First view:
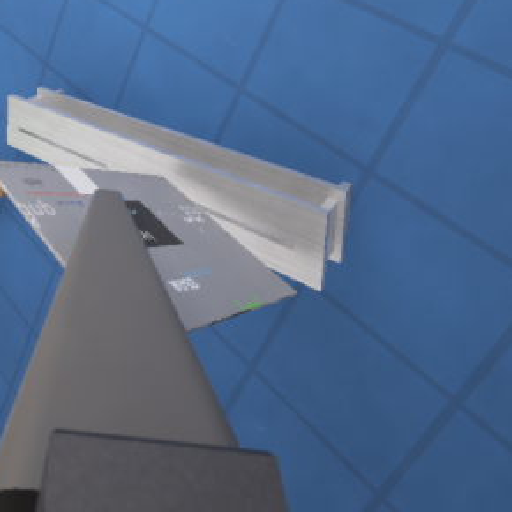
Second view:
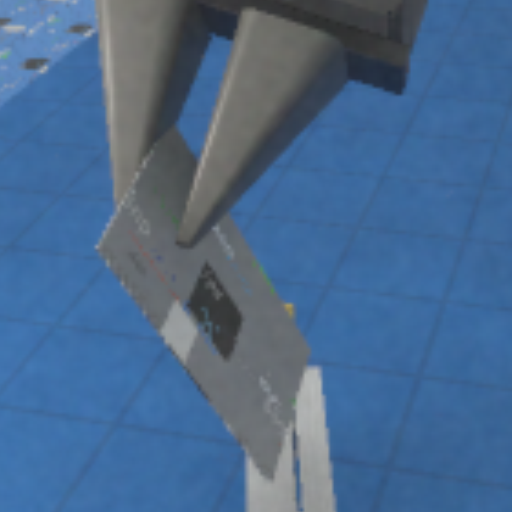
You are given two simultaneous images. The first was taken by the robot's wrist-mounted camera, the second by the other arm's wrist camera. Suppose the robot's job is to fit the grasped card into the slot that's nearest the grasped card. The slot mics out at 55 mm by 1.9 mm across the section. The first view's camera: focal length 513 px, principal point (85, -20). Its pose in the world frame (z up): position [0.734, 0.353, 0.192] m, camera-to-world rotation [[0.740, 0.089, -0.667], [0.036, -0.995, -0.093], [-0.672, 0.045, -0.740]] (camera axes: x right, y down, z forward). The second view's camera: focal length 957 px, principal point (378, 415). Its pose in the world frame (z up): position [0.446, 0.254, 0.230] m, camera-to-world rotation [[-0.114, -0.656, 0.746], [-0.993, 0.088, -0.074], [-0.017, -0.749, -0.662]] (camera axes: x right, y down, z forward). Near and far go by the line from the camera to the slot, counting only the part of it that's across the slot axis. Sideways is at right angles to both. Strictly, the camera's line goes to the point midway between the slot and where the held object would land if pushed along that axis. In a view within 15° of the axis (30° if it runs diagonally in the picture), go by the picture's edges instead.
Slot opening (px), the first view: (213, 213)
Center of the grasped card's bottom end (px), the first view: (221, 228)
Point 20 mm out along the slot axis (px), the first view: (183, 237)
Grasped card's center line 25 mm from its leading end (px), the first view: (185, 230)
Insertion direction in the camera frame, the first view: [0.67, -0.05, 0.74]
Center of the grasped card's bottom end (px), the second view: (291, 413)
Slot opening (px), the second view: (294, 444)
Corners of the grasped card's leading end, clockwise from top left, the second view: (308, 353), (310, 353), (273, 480), (270, 480)
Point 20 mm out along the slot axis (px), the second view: (289, 393)
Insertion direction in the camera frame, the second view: [0.02, 0.75, 0.66]
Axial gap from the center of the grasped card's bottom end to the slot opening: 6.7 mm
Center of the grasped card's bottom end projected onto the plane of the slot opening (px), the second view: (293, 430)
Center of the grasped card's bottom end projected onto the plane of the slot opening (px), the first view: (231, 220)
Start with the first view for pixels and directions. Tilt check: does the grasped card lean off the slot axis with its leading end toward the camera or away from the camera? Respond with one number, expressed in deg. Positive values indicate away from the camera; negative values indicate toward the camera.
17
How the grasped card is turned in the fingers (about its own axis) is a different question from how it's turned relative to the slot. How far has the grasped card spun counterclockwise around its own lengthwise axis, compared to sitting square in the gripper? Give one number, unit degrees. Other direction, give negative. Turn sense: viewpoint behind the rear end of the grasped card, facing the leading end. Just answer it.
7
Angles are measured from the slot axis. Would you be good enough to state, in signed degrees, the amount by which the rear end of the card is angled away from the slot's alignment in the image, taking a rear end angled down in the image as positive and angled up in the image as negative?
-14°
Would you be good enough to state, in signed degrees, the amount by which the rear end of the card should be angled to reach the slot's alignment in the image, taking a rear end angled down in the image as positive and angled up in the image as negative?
+14°
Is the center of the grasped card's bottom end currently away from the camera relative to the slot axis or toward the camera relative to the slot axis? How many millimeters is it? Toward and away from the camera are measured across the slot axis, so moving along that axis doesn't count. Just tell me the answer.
4.1 mm toward
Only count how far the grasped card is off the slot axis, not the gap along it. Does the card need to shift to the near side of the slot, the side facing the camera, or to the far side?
far
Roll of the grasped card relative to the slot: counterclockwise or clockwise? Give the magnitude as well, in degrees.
17° clockwise
